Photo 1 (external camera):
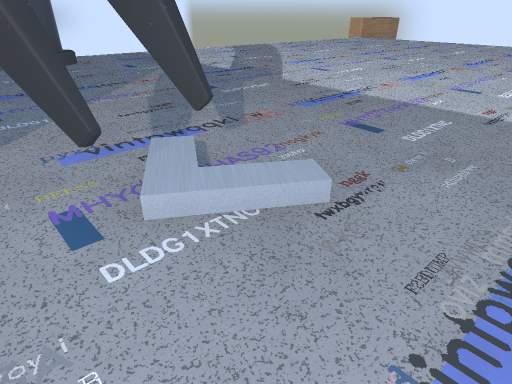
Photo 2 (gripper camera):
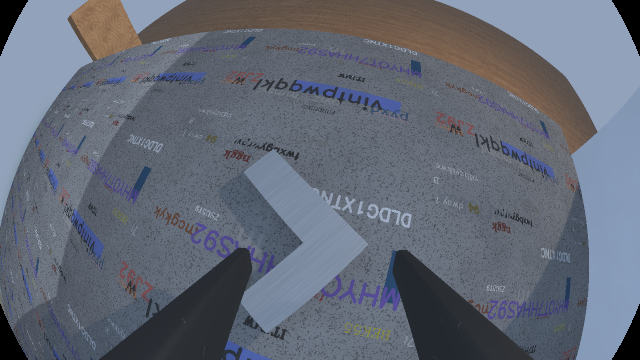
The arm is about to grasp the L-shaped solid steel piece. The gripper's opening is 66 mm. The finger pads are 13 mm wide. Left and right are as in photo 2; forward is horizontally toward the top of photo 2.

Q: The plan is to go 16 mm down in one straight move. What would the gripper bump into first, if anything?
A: Nothing
